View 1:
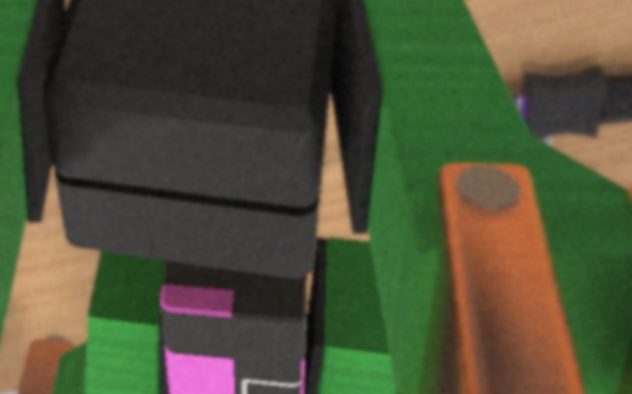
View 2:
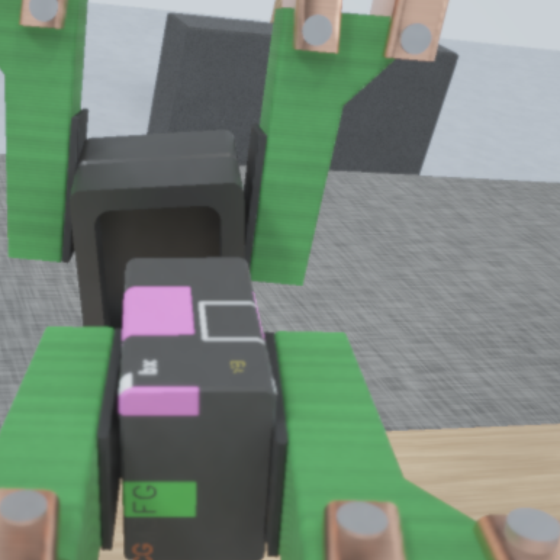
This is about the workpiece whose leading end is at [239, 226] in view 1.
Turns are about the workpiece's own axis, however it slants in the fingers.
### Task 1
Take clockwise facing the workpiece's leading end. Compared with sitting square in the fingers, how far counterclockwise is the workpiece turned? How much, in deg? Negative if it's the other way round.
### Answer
0

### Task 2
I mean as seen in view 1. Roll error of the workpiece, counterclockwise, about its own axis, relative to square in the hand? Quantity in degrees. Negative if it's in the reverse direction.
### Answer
0

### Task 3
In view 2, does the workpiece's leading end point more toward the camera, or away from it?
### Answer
Away
